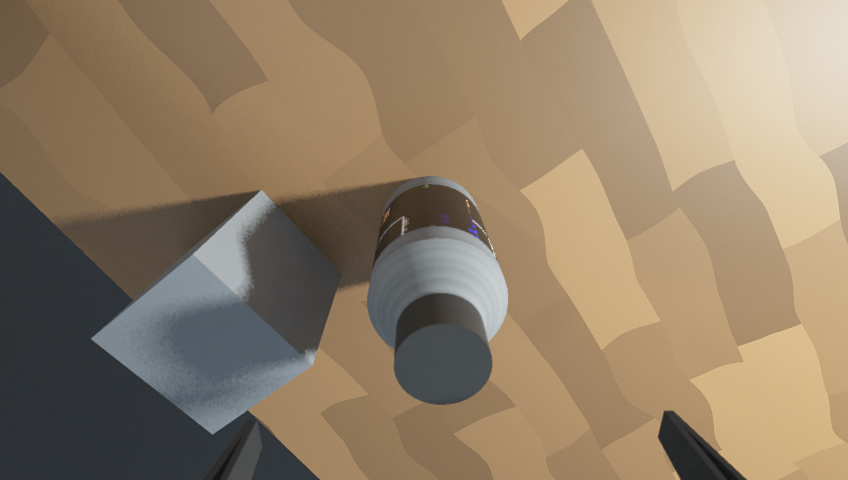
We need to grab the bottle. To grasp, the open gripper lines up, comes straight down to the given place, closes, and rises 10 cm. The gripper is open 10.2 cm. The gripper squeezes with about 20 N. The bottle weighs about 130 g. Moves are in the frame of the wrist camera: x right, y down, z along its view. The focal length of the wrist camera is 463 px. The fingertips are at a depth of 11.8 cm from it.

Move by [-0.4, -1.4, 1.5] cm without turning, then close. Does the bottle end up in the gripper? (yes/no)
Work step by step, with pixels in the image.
Open fingertips: [266, 362] and [621, 354]
Their height above the table: 11.2 cm
Way in: clear.
The fingers overlap it by 0.3 cm from their tips.
Width at the pads: 2.7 cm
Once gripped, the pads press on it head-on.
Weight: about 130 g
Center of mass: [434, 264], 0.2 cm horizontally from the middle of where it's gripped
The pads can hold that.
Answer: yes

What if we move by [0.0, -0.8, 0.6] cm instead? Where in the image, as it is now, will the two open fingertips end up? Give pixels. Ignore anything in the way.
[267, 395] and [649, 387]
